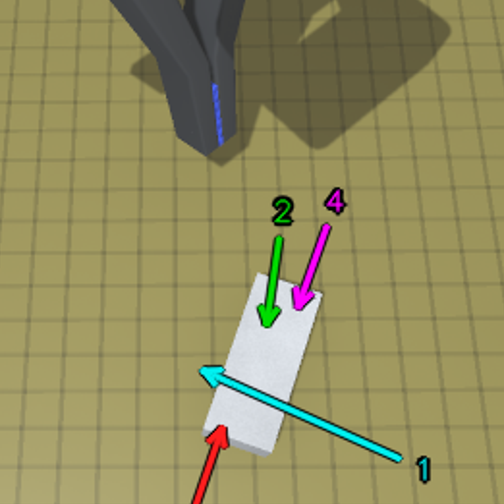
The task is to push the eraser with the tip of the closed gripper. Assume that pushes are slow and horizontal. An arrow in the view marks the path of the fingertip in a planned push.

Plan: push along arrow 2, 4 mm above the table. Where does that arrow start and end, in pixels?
From (279, 238) to (266, 323)

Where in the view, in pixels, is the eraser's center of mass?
(261, 364)

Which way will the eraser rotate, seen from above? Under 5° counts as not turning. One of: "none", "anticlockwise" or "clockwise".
none
